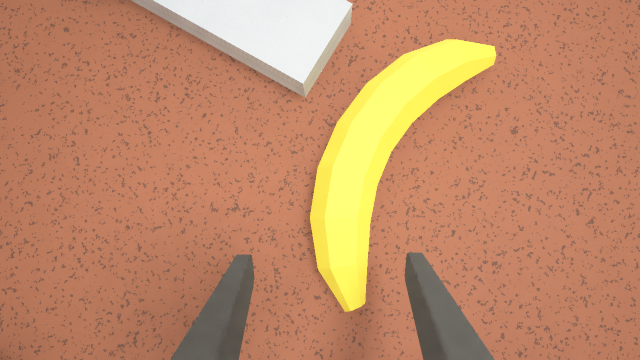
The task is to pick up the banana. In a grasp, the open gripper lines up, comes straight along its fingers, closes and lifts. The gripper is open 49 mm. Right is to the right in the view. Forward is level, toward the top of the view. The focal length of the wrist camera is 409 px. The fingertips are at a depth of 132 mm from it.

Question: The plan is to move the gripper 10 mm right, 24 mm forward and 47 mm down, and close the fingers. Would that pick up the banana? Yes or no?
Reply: Yes
